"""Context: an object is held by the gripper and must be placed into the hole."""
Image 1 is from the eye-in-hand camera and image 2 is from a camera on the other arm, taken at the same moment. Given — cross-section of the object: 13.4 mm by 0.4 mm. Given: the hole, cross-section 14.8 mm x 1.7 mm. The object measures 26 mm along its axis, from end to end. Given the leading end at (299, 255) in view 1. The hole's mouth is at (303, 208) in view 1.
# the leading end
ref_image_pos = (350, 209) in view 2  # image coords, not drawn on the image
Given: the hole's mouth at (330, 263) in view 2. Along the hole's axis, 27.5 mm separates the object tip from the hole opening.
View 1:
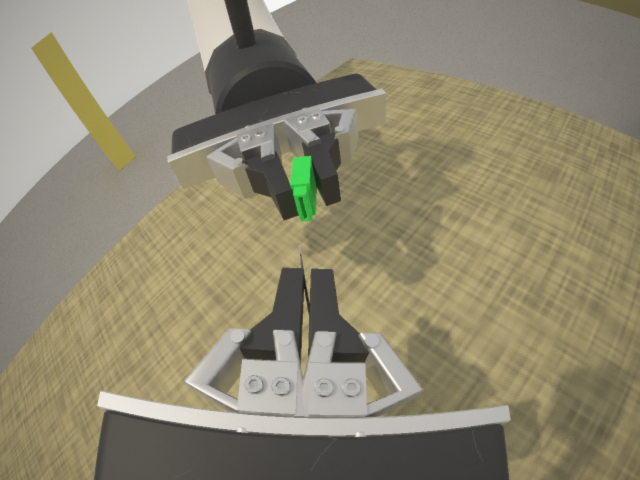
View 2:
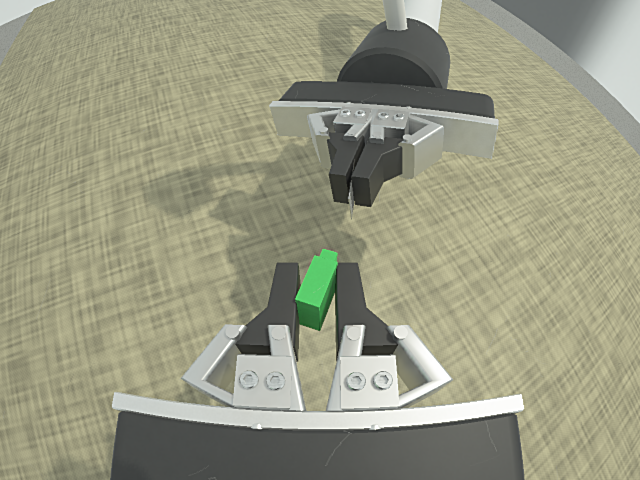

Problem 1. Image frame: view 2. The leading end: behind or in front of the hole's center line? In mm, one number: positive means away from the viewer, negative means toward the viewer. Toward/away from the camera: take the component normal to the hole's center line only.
-2.4

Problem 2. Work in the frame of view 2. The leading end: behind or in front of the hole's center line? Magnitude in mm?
in front, 2.4 mm

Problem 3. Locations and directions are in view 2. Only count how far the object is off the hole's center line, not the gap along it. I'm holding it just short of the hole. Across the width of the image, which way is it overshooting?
To the left.

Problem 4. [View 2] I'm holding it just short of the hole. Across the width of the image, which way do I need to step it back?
To the right.

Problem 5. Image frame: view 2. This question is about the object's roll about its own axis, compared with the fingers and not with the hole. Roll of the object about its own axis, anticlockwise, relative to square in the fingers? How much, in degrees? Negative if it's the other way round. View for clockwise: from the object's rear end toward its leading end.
1.3
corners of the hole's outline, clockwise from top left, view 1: (298, 197), (302, 197), (307, 219), (304, 219)
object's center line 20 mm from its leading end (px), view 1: (307, 298)
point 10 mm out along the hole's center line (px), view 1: (302, 225)
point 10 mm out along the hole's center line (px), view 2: (337, 244)
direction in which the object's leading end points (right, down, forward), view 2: [-0.15, 0.80, -0.58]
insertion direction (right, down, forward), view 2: [-0.33, 0.76, -0.56]
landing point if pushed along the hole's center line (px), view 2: (329, 260)
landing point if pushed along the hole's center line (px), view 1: (302, 205)

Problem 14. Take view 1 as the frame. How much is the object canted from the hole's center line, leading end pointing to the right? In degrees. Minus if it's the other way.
-10.4

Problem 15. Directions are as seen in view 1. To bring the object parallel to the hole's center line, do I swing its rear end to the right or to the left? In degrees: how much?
left, 10.4 degrees
